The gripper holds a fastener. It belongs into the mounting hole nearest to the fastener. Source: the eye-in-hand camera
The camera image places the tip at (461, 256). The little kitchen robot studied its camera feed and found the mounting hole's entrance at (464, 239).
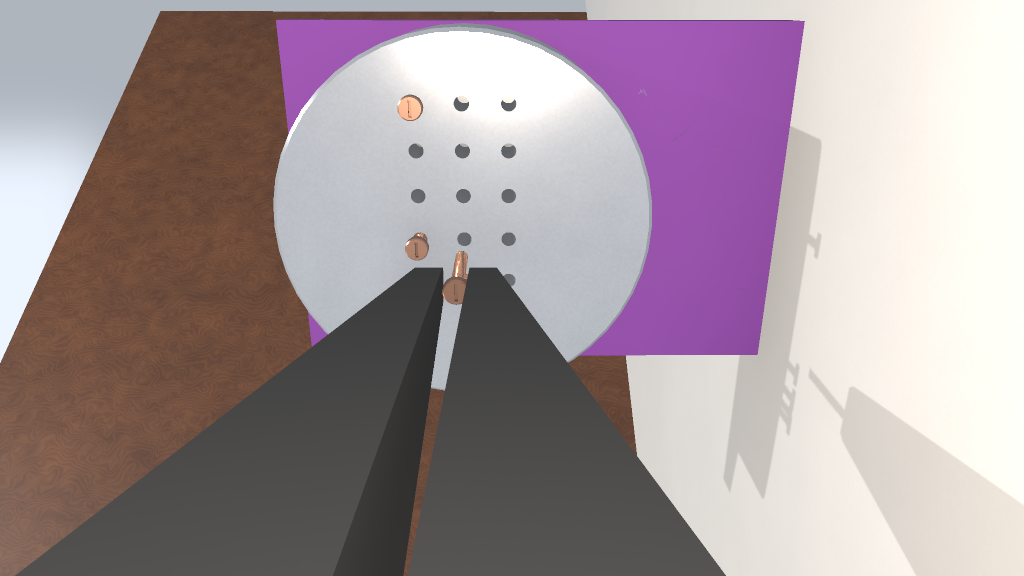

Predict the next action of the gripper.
It's lined up and straight, so push it straight in.
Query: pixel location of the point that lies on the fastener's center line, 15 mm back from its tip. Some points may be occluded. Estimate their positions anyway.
(458, 279)
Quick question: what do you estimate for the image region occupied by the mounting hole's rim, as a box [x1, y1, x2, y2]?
[457, 232, 471, 246]
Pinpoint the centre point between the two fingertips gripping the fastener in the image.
(456, 281)
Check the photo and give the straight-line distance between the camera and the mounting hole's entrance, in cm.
18.7 cm
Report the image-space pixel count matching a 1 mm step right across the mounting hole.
3.9
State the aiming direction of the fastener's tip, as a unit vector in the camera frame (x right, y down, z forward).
[-0.01, -0.37, 0.93]
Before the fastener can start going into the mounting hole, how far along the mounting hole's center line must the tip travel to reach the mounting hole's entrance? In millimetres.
13.6 mm
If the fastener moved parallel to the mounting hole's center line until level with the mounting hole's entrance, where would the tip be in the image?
(464, 238)
